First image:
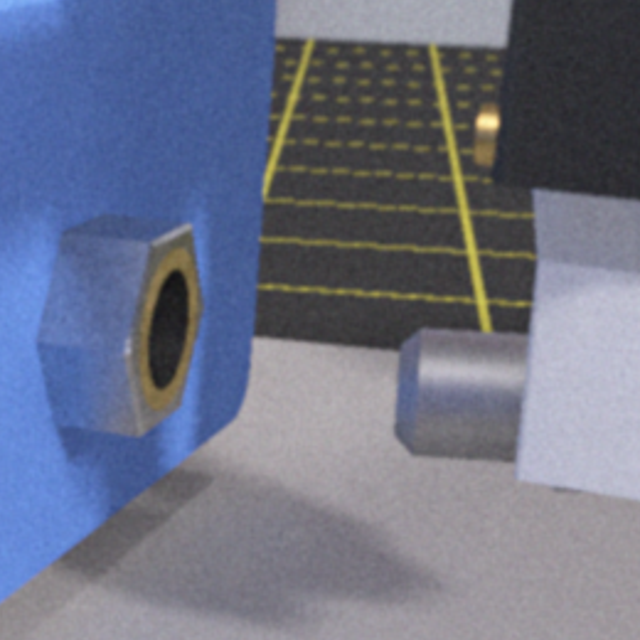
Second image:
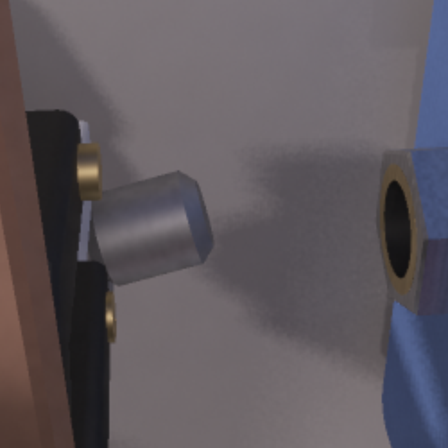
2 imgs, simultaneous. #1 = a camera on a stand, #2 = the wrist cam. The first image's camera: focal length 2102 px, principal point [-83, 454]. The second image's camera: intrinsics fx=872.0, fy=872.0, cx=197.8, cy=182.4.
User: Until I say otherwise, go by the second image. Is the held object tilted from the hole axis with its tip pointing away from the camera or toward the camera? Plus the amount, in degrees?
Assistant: 7 degrees toward
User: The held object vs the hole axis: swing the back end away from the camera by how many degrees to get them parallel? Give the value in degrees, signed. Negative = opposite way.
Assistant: -7
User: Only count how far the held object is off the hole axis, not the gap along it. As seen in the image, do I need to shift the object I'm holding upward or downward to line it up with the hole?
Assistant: downward
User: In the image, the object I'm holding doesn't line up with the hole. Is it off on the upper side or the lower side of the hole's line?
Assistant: upper
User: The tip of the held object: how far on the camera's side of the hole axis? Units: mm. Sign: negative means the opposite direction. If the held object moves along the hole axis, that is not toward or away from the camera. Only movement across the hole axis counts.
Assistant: -0.4
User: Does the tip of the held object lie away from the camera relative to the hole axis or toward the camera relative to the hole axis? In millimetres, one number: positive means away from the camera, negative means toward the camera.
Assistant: +0.4
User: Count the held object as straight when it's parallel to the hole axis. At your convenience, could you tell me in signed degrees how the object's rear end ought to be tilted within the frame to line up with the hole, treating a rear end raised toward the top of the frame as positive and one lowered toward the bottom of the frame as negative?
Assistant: +12°
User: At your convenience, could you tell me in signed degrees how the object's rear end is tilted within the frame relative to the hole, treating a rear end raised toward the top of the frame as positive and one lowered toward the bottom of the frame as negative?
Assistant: -12°
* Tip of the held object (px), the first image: [397, 391]
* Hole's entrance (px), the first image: [168, 329]
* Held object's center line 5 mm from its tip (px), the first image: [453, 394]
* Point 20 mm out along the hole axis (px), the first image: [374, 357]
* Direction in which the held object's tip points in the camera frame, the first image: [-0.98, -0.07, 0.21]
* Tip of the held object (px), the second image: [205, 213]
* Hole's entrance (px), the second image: [397, 229]
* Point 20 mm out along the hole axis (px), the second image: [231, 238]
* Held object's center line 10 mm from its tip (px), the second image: [124, 234]
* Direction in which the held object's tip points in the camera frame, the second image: [0.96, -0.26, -0.07]
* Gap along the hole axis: 22.9 mm
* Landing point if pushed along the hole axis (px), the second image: [394, 202]
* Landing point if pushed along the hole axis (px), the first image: [158, 357]
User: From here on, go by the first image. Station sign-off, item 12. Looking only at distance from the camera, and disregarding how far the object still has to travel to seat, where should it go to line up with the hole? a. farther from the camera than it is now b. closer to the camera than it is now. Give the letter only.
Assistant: a
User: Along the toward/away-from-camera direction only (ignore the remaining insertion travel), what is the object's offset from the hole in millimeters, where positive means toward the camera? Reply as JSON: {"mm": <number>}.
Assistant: {"mm": 1.7}
